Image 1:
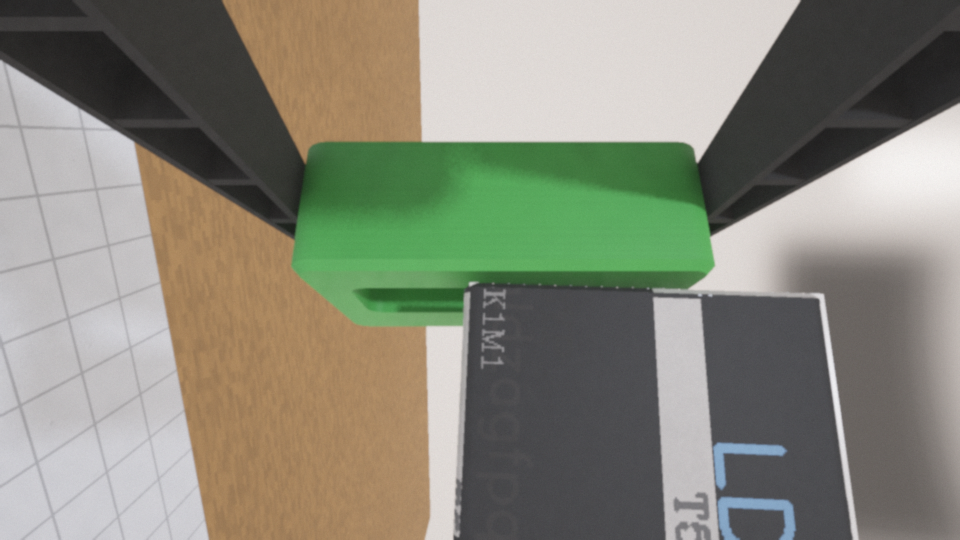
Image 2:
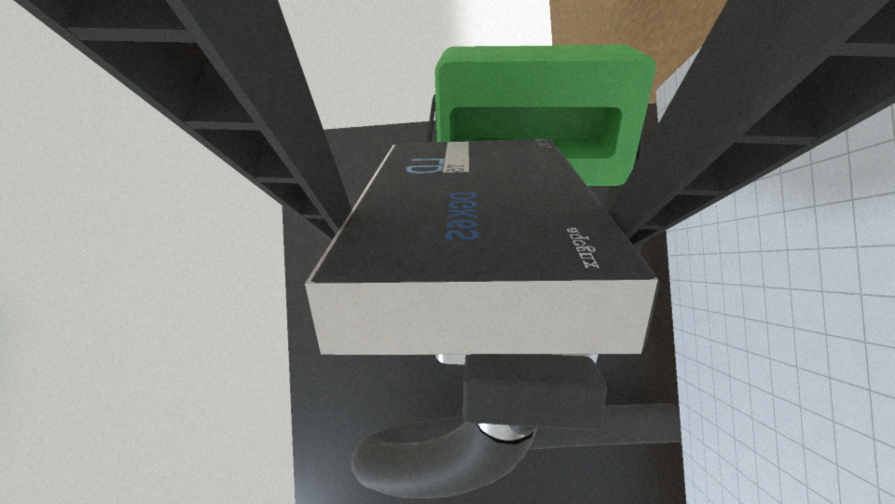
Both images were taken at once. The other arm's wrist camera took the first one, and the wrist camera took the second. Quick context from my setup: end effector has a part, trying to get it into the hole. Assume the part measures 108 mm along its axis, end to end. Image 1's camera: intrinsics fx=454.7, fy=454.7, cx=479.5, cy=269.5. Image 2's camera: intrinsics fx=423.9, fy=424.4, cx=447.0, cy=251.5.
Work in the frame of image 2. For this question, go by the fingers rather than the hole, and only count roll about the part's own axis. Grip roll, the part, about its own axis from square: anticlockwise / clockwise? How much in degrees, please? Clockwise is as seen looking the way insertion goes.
3 degrees anticlockwise
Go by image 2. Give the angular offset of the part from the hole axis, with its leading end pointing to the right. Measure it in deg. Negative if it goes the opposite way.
-3
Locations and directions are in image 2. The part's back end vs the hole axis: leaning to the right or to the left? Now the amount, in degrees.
3 degrees right
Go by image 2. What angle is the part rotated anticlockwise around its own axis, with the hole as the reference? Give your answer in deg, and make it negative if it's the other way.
1
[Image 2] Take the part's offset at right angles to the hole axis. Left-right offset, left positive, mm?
25.5 mm
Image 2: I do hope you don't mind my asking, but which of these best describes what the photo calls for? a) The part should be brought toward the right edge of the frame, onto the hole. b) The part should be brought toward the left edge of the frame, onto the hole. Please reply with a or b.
a
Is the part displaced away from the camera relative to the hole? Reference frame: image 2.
Yes
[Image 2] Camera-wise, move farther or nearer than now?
Nearer
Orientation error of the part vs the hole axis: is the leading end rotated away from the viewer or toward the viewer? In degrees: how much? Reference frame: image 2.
5 degrees away
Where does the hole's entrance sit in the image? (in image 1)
(506, 301)
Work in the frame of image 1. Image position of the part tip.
(627, 296)
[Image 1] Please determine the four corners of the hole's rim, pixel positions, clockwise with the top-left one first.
(347, 288), (671, 288), (638, 312), (370, 312)
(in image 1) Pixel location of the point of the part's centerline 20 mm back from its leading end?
(631, 397)
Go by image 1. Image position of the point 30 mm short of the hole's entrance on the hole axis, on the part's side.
(509, 439)
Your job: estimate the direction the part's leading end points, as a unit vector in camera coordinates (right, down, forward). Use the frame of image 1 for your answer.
[0.04, -0.97, 0.24]
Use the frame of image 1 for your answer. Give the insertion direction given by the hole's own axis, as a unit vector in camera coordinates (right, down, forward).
[0.00, -0.94, 0.33]
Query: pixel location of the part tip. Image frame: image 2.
(473, 163)
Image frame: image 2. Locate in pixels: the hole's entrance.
(533, 133)
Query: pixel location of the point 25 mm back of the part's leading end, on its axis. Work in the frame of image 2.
(473, 182)
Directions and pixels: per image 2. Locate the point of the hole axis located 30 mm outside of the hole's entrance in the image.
(541, 160)
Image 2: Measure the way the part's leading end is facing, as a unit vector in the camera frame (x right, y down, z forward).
[0.04, -0.46, 0.88]
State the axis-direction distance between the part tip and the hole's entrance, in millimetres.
2.3
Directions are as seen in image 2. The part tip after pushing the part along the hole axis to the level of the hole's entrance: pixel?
(473, 161)
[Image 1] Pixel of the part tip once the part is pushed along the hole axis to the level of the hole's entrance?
(626, 285)
